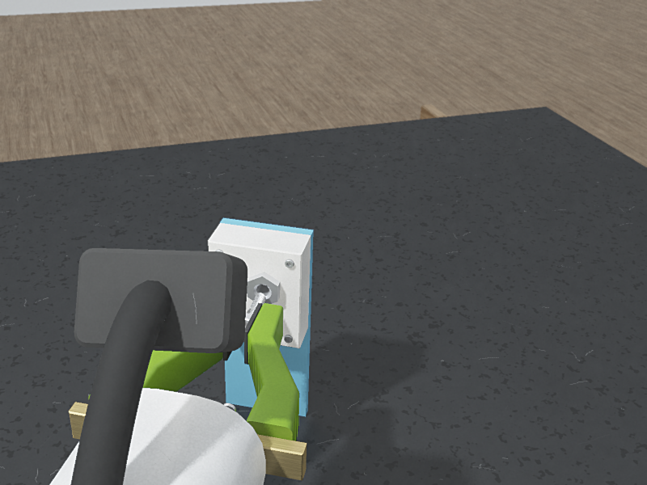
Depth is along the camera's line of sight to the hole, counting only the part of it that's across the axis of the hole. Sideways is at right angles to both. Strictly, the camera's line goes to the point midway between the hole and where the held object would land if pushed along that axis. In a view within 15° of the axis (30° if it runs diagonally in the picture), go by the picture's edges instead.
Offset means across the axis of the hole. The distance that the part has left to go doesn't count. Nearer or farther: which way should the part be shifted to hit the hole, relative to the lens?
Nearer
